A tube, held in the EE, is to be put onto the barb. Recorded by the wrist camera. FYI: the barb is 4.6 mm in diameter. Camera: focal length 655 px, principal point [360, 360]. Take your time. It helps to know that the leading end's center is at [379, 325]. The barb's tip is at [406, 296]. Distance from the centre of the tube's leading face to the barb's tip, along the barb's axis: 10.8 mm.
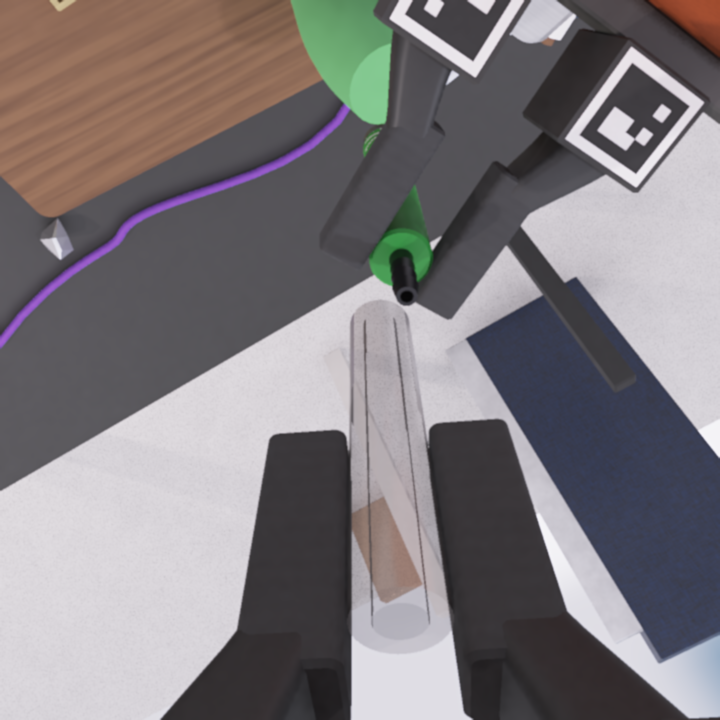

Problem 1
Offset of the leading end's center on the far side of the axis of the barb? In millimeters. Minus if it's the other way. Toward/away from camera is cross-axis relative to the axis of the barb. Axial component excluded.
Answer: -1

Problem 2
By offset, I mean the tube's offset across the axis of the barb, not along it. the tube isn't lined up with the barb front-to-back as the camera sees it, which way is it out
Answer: forward, toward the camera

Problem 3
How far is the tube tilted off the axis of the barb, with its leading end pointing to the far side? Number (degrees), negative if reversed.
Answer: 0

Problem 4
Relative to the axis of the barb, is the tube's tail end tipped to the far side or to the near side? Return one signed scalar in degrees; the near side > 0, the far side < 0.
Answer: 0

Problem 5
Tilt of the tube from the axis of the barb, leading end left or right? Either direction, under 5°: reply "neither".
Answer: neither
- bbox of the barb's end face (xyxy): [396, 286, 417, 306]
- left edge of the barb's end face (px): [396, 297]
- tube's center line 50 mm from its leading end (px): [400, 613]
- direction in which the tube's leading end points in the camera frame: [-0.01, -0.54, 0.84]
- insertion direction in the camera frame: [-0.01, -0.54, 0.84]
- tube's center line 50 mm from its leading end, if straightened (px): [400, 613]
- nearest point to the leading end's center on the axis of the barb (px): [411, 329]
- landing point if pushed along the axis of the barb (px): [377, 293]
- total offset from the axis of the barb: 5 mm
